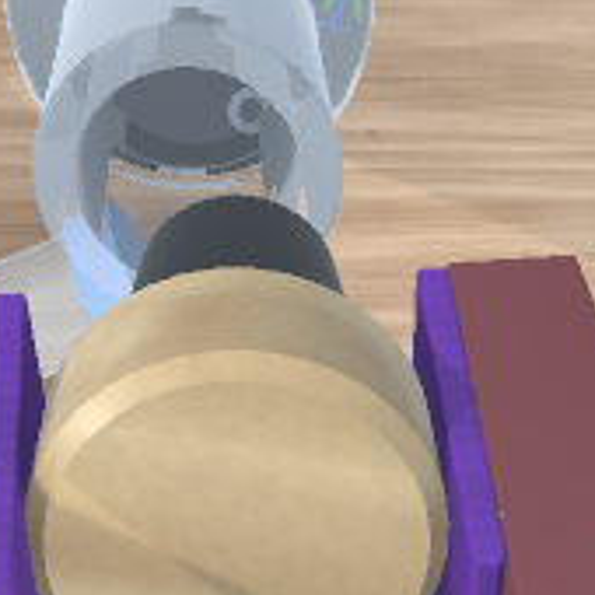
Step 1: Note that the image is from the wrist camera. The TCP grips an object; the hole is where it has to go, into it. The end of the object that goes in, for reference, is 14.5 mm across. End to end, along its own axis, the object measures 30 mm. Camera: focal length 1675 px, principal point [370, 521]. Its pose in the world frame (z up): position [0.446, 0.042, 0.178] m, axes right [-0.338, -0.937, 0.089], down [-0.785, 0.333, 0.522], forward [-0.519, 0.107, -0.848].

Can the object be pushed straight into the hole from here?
No. Move the object 2.9 mm left and 4.1 mm to the near side. Then push it straight in.

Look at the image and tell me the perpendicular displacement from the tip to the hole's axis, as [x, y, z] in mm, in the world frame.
[4.9, 1.2, 0.0]

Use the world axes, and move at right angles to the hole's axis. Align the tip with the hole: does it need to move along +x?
Yes

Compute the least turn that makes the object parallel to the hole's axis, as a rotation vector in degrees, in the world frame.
[1, 0, 0]

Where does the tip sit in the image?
[238, 290]

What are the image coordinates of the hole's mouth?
[189, 179]

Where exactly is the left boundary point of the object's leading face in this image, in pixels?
[137, 290]

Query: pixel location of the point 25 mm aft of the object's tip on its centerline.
[238, 499]

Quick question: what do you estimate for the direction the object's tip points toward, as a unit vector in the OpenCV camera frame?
[-0.07, -0.53, 0.84]

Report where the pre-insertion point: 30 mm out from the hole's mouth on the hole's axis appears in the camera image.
[187, 388]

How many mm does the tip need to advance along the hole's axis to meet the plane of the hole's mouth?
8.4 mm

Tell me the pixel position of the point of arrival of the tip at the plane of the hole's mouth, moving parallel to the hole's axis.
[235, 238]

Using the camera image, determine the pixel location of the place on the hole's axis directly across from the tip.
[188, 227]

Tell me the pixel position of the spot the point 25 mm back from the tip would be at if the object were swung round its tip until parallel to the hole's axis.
[248, 493]

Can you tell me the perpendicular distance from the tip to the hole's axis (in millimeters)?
5.1 mm
